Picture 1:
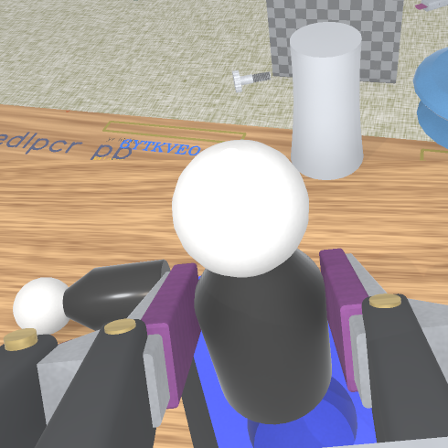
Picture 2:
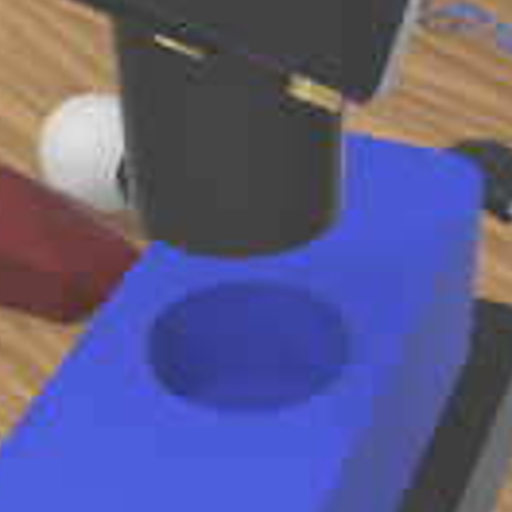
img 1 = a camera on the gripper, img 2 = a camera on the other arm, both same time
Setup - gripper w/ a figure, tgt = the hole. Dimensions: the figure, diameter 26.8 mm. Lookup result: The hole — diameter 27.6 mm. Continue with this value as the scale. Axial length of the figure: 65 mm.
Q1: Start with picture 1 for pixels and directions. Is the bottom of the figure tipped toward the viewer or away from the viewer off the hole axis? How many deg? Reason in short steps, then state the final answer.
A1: Bottom at (275, 369)
50 mm back along its center line: (243, 219)
If it were straight, that would be at (254, 231)
The difference has a component of 13.8 px away from the viewer
At about 4.21 px/mm, that's 13.8 / 4.21 = 3.3 mm
Its rear end leans asin(3.3 / 50) = 4° that way, so its bottom points toward the viewer
Final answer: Toward, 4°
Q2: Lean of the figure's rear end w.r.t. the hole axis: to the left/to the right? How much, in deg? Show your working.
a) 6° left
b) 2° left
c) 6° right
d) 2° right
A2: Bottom at (275, 369)
50 mm back along its center line: (243, 219)
If it were straight, that would be at (254, 231)
The difference has a component of 9.7 px to the left
At about 5.65 px/mm, that's 9.7 / 5.65 = 1.7 mm
Its rear end leans asin(1.7 / 50) = 2° that way, so its bottom points to the right
Final answer: b
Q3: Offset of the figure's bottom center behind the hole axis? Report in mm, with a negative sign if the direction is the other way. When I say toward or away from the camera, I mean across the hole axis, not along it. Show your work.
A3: Picture 1: bottom at (275, 369), hole at (301, 418)
Picture 2: bottom at (237, 204), hole at (249, 343)
Let g be the gap along the axis, d the offset away from picture 1's camera, and s the offset to the right in picture 1
s ≈ -4.8 mm
In picture 1 it looks 11.1 mm out along the axis: 0.38 g + 0.92 d + 0.04 s = 11.1
In picture 2 it looks 17.2 mm out along the axis: 0.78 g + 0.49 d - 0.39 s = 17.2
Solving: g = 16.1 mm, d = 5.6 mm
Final answer: 5.6
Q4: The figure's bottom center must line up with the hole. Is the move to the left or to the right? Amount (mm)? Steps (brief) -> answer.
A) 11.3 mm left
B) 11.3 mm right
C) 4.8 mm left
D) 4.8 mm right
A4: Bottom at (275, 369), hole at (301, 418)
Gap along the axis ≈ 16.1 mm
Pushed straight in, it lands at (280, 399)
Its miss has a component of 18.9 px to the left
Scale that way ≈ 3.92 px/mm
Offset = 18.9 / 3.92 = 4.8 mm
Final answer: D
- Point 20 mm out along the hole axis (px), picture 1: (298, 381)
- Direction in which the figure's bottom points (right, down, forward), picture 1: [0.14, 0.77, 0.62]
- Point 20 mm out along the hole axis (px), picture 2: (240, 211)
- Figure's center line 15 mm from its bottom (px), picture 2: (231, 88)
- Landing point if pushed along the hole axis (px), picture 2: (244, 308)
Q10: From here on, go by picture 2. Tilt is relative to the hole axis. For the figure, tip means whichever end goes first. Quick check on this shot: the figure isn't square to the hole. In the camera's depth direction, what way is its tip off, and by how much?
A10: Toward the camera, 4°
